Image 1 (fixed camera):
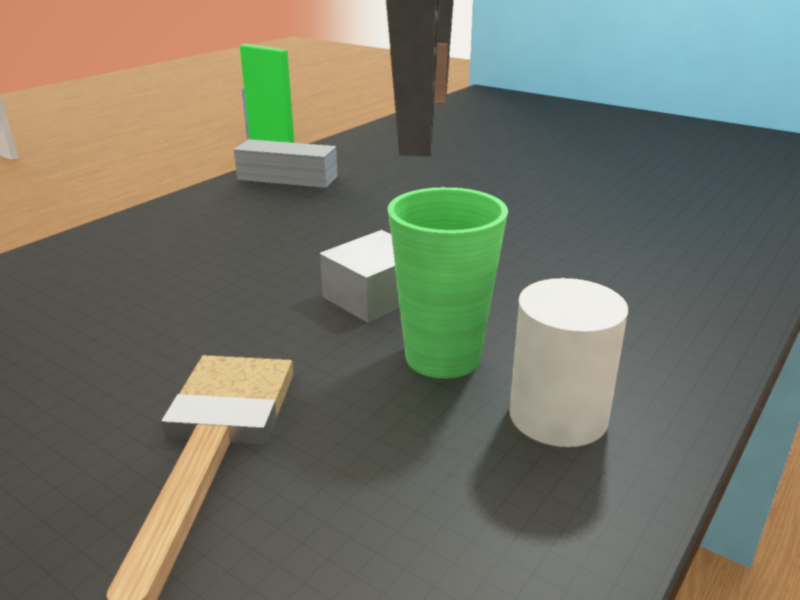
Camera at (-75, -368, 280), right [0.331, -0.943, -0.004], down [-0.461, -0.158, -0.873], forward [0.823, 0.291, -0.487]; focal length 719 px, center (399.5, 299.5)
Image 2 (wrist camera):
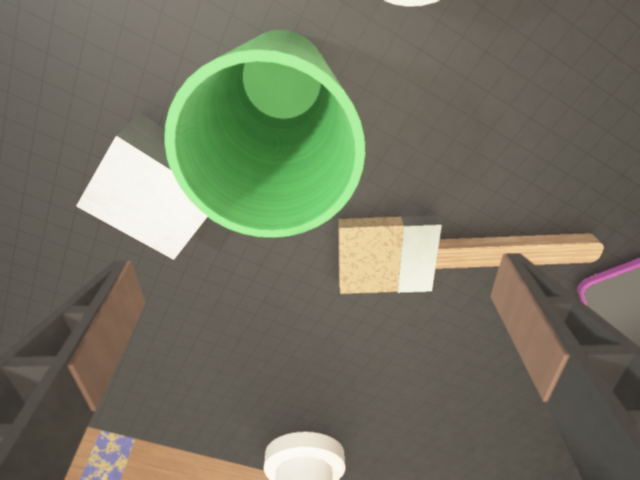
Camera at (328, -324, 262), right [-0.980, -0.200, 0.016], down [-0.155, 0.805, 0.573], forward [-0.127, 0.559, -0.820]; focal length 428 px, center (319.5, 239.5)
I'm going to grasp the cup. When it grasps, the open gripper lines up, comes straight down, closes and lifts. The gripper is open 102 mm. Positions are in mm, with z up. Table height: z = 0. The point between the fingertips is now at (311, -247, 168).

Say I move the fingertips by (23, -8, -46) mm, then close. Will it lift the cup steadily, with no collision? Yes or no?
No
